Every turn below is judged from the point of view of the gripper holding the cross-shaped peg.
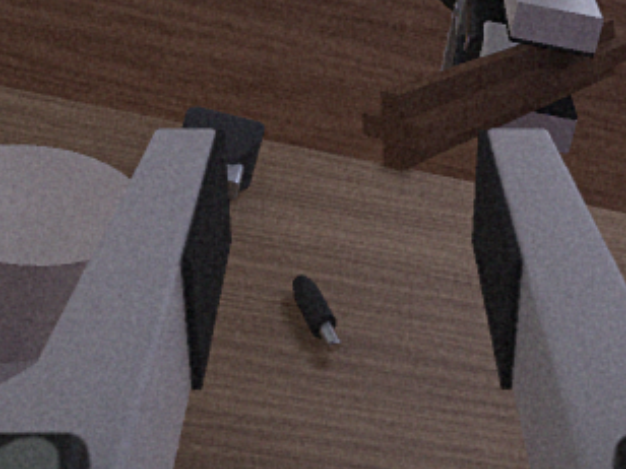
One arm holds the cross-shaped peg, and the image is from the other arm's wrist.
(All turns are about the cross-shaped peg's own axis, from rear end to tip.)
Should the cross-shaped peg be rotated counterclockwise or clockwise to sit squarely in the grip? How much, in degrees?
counterclockwise, 16°
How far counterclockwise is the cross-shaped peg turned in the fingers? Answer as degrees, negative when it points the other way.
-16
